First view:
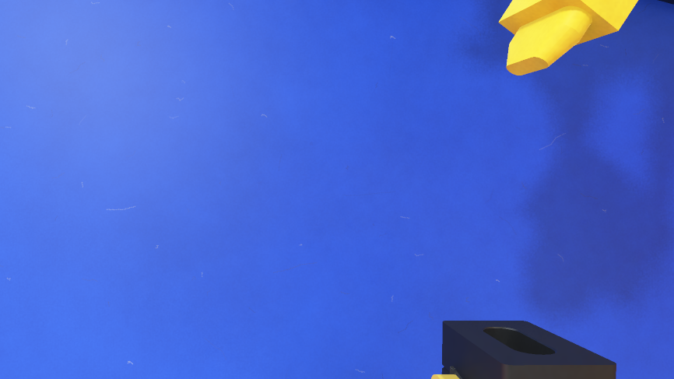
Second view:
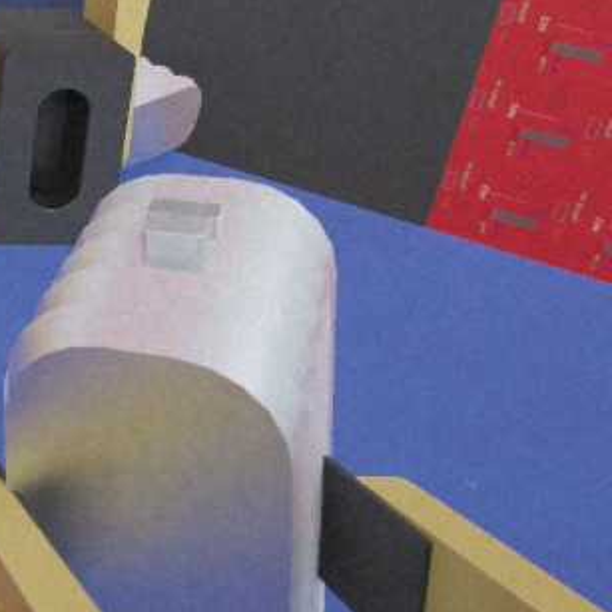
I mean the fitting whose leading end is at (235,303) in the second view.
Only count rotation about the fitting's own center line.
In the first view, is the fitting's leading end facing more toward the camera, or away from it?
Toward

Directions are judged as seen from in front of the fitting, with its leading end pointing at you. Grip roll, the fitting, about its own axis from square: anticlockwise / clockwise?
Clockwise

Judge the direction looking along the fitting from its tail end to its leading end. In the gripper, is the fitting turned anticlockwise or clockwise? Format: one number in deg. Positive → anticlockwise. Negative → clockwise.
+7
